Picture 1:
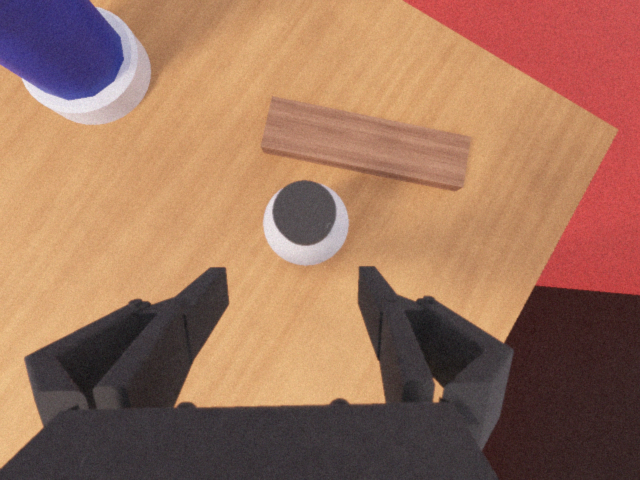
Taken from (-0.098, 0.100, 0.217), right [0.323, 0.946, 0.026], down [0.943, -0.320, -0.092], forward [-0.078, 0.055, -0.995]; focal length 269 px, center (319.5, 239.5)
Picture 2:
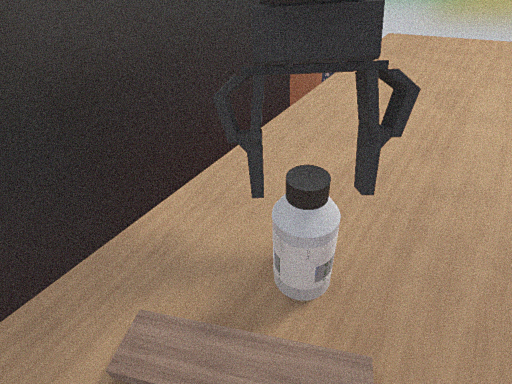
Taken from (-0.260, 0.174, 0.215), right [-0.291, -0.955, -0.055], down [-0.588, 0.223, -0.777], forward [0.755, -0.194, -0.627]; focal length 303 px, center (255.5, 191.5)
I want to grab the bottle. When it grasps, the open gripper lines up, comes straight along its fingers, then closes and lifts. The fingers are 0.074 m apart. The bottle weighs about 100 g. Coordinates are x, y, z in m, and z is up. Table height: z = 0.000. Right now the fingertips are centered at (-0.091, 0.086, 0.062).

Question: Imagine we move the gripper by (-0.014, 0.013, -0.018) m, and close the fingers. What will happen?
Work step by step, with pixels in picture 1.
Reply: Open fingertips: (249, 256) and (364, 255)
Their height above the table: 0.044 m
Way in: clear.
The fingers overlap it by 0.034 m from their tips.
Width at the pads: 0.043 m
Once gripped, the pads press on it about 15° from head-on.
Weight: about 100 g
Center of mass: (307, 229)
The pads can hold that.
Answer: It's held firmly, and lifts cleanly.
